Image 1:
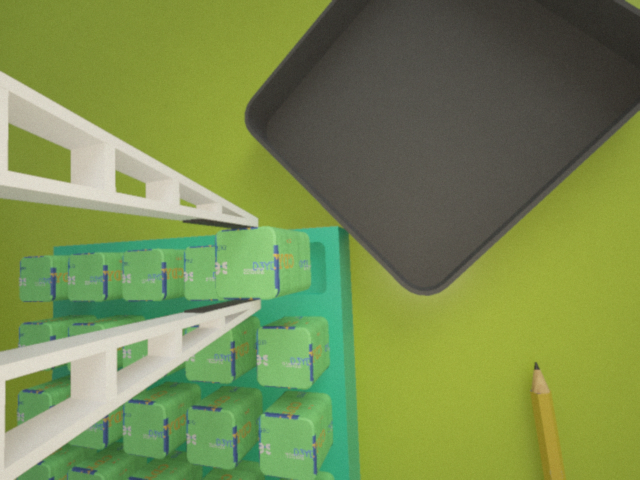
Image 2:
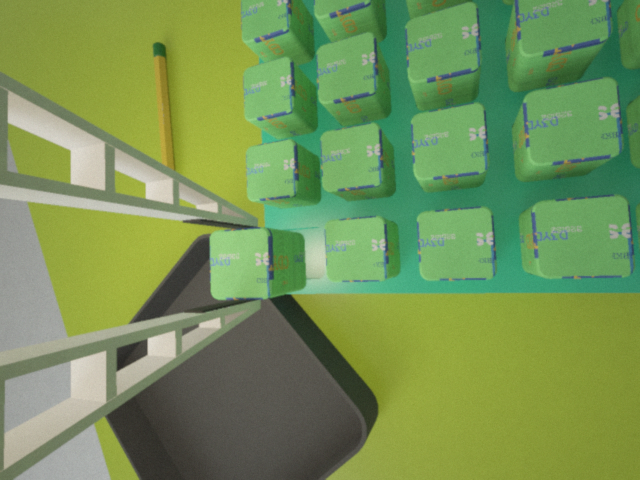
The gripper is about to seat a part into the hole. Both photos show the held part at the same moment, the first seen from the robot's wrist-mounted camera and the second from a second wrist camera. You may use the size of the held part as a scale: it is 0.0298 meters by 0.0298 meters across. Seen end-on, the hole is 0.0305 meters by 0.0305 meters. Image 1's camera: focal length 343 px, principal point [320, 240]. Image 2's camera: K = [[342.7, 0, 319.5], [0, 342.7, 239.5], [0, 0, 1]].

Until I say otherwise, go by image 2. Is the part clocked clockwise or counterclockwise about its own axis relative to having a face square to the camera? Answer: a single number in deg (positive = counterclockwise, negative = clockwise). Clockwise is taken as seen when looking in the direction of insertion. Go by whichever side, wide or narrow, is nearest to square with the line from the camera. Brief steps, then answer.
Across its leading end, its midline runs from [279, 235] to [281, 288]
Square to the camera, that would run from [279, 235] to [281, 288]
So it's rolled about 0°
Answer: 0
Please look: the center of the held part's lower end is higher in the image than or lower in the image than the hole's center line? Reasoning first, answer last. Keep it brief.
Leading end at [280, 262], hole at [300, 253]
Gap along the axis ≈ 25.0 mm
Pushed straight in, it lands at [300, 260]
Its miss has a component of 7.2 px toward the bottom of the picture
Scale that way ≈ 1.68 px/mm
Offset = 7.2 / 1.68 = 4.3 mm
Answer: Lower
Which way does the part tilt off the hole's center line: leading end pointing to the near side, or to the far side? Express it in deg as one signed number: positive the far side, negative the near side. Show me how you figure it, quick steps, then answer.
If it were straight, the part would be seen about 29° from end-on
It's seen about 26° from end-on
Its rear end leans 29 - 26 = 3° to the near side, so its leading end points to the far side
Answer: 3
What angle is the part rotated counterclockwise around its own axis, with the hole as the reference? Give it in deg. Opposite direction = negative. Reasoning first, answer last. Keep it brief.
Across its leading end, its midline runs from [279, 235] to [281, 288]
Matched to the hole, that would run from [279, 235] to [281, 288]
So it's rolled about 0°
Answer: 0
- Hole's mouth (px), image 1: [301, 268]
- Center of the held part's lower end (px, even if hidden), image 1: [284, 261]
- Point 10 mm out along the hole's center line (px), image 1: [295, 269]
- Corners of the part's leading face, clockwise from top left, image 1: [259, 236], [308, 233], [310, 288], [261, 289]
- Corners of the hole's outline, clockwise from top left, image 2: [276, 230], [322, 226], [325, 278], [278, 279]
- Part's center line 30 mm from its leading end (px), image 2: [249, 263]
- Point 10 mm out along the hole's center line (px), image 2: [292, 253]
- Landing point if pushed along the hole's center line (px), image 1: [300, 261]
